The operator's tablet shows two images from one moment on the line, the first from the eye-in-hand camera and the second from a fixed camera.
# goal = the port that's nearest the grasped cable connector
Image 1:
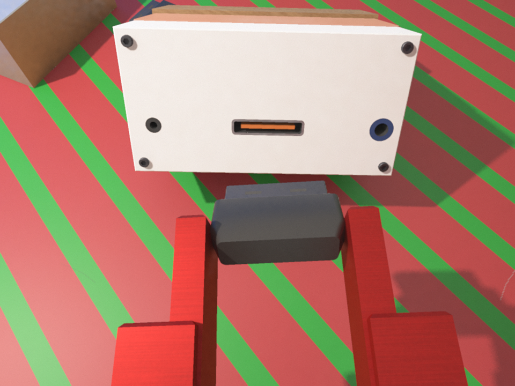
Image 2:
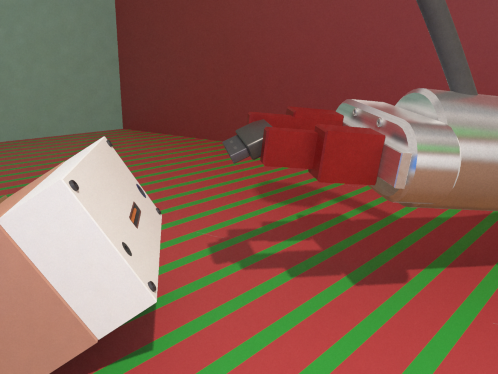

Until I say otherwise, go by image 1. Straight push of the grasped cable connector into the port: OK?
Not yet. Swing the grasped cable connector's back end 7 deg to the near side, pivoting on its leading end. Twist it 5 deg clockwise, as seen from its back end. Move the grasped cable connector 1.3 mm left and 0.6 mm to the far side. Then guide it straight in.
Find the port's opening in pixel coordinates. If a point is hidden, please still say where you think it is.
[267, 127]
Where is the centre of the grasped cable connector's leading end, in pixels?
[275, 189]
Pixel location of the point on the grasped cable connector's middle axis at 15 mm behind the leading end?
[276, 218]
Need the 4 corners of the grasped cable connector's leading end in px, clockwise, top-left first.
[226, 185], [324, 180], [324, 193], [228, 198]
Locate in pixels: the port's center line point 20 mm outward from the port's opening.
[268, 143]
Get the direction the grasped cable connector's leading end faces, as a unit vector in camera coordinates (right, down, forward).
[0.01, -0.59, 0.81]
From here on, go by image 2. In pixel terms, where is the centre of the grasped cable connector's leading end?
[227, 152]
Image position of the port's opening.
[135, 214]
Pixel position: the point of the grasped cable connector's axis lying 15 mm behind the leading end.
[251, 141]
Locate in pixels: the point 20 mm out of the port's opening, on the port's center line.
[164, 195]
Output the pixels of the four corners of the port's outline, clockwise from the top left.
[134, 202], [140, 210], [136, 227], [130, 219]
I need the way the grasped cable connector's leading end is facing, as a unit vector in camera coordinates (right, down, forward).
[-0.90, 0.44, -0.03]
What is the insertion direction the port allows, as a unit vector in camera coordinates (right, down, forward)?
[-0.84, 0.54, -0.01]
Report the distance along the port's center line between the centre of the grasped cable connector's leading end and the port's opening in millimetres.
63.5 mm
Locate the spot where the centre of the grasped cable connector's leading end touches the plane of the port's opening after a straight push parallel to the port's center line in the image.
[134, 212]
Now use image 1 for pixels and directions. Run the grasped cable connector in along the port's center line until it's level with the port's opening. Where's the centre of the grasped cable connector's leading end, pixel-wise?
[270, 126]
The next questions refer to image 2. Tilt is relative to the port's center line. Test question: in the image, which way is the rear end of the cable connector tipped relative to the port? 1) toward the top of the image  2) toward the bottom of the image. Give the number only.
2
